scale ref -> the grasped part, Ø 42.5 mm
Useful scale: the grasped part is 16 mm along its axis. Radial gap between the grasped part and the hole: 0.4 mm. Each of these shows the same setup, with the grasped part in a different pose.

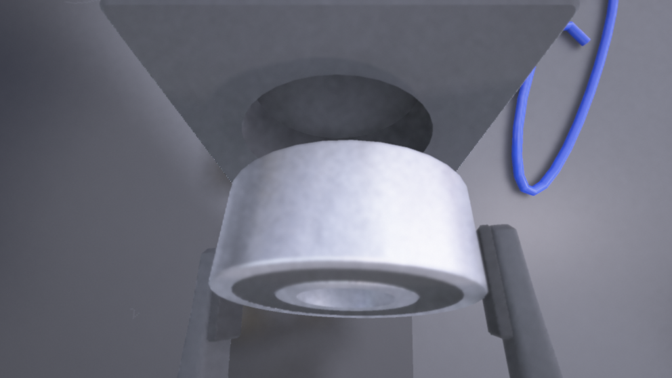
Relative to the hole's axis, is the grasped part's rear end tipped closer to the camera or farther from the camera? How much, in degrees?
closer, 6 degrees

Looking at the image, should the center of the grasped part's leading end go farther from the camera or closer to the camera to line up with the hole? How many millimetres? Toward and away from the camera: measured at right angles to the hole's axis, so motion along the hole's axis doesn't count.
farther, 7.4 mm

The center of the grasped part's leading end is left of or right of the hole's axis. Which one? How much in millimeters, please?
right, 2.1 mm
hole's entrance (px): (337, 143)
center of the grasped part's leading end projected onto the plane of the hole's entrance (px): (346, 124)

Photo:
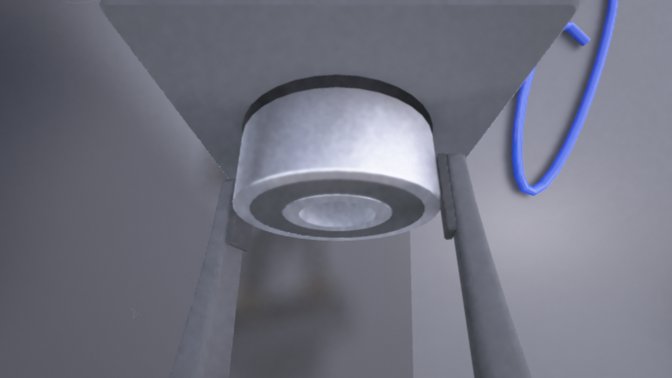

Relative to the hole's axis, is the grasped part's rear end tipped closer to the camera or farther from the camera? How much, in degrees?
0 degrees

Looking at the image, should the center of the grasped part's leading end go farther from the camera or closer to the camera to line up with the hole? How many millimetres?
0.0 mm

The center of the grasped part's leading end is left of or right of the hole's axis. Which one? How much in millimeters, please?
0.0 mm
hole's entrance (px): (337, 143)
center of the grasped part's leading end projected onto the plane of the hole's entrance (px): (337, 143)

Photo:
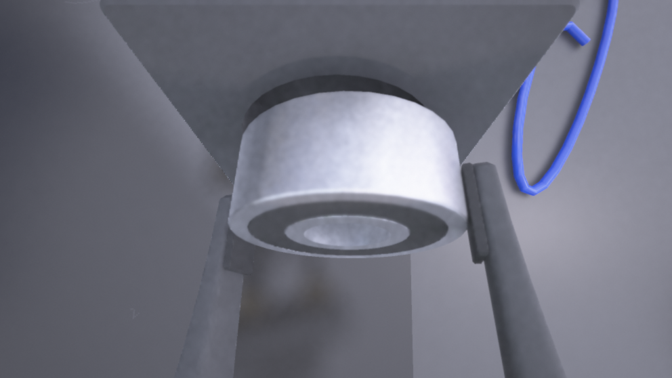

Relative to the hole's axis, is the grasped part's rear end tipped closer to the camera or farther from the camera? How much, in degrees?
0 degrees

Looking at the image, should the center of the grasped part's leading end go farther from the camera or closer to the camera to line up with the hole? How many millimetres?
farther, 5.9 mm

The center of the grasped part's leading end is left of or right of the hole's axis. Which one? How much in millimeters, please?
right, 2.2 mm
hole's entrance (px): (337, 143)
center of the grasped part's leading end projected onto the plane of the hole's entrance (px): (347, 128)

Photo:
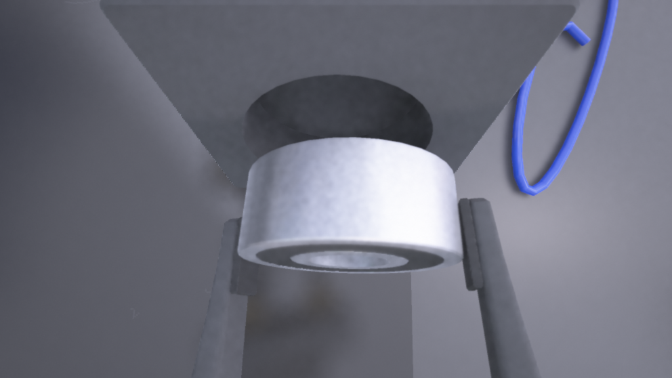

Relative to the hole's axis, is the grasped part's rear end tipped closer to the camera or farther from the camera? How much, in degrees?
farther, 3 degrees

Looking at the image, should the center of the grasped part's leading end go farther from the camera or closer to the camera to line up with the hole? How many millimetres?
farther, 1.2 mm

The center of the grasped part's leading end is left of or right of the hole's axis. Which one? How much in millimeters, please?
right, 2.8 mm
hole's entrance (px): (337, 143)
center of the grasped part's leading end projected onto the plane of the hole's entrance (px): (349, 140)

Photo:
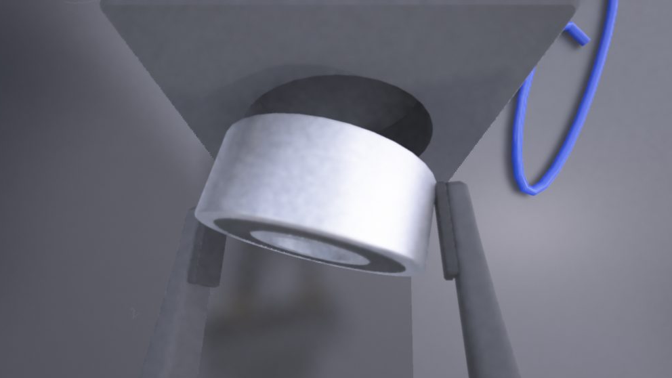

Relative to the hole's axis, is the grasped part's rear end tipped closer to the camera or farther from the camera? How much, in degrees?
farther, 4 degrees

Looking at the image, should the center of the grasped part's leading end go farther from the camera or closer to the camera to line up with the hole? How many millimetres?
farther, 5.1 mm

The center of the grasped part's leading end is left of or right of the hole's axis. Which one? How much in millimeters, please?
left, 1.7 mm
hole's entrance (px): (337, 143)
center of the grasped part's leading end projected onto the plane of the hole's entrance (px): (330, 130)

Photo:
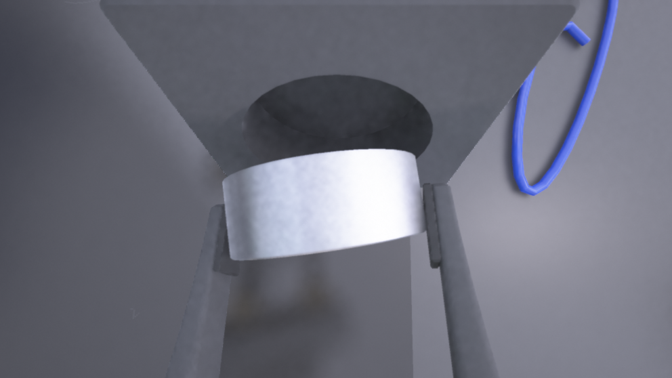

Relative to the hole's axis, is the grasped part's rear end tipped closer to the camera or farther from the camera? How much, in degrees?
farther, 18 degrees

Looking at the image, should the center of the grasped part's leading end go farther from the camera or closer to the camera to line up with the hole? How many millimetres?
closer, 1.3 mm

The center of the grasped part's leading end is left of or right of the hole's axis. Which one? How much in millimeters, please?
left, 3.7 mm
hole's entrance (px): (337, 143)
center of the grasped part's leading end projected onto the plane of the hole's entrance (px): (321, 145)

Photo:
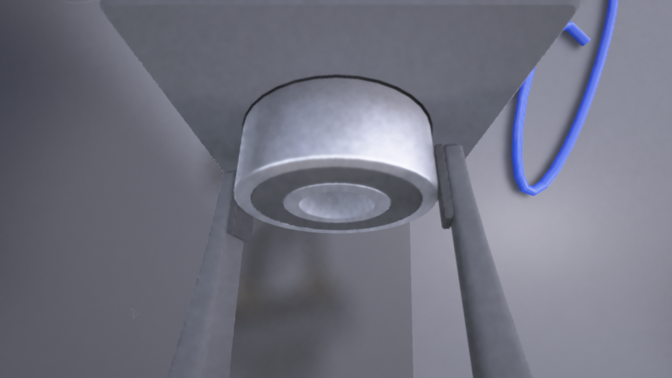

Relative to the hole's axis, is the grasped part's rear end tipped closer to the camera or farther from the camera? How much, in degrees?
0 degrees

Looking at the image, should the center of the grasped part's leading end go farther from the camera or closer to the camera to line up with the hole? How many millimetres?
closer, 0.2 mm

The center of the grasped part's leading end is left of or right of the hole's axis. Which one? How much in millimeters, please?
left, 0.1 mm
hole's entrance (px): (337, 143)
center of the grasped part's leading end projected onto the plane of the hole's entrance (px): (337, 143)

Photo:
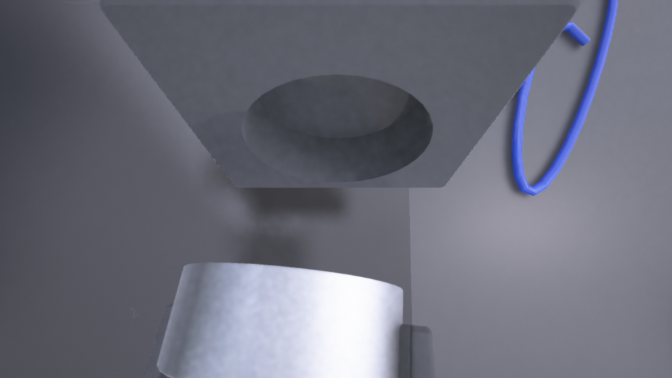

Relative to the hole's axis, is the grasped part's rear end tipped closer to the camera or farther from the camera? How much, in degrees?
farther, 2 degrees

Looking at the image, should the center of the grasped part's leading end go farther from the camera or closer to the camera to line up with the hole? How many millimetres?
closer, 3.5 mm

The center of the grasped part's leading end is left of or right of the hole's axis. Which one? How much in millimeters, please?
left, 8.0 mm
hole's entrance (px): (337, 143)
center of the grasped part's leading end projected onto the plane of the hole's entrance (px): (303, 149)
